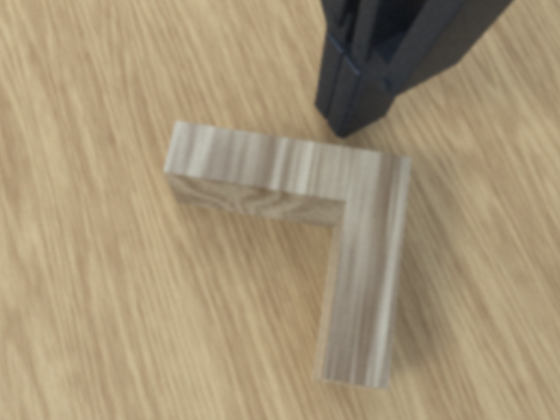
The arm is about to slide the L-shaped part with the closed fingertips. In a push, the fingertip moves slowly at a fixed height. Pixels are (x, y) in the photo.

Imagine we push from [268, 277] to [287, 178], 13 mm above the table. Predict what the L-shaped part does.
It slides, and turns clockwise by about 20° (seen from above).
